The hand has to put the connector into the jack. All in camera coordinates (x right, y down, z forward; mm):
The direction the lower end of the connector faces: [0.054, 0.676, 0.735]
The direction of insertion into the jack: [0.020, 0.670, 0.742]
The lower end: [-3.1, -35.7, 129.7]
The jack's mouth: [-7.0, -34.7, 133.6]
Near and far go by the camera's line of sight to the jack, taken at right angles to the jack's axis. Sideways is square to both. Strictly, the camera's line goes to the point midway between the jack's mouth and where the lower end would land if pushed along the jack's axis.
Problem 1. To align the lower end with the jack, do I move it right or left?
left
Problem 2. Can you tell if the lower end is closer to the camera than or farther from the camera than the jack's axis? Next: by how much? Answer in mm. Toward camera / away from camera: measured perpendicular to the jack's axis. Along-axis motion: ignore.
2.1 mm closer
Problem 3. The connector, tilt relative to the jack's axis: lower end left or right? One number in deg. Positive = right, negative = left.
2
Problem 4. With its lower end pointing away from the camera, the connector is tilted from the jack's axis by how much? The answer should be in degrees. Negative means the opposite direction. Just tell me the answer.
-1
